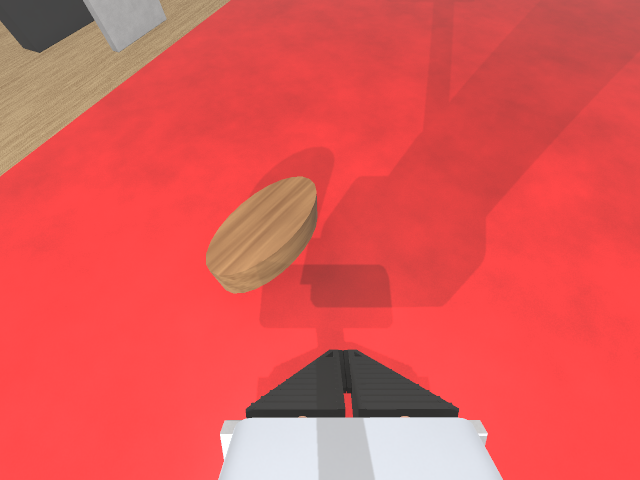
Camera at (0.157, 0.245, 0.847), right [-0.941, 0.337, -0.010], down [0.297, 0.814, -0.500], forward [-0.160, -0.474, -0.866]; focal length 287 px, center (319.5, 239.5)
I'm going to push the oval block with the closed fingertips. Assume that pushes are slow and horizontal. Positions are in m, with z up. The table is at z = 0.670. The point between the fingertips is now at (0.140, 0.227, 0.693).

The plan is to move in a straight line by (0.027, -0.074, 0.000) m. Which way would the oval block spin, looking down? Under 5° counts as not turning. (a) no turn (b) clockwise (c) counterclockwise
b
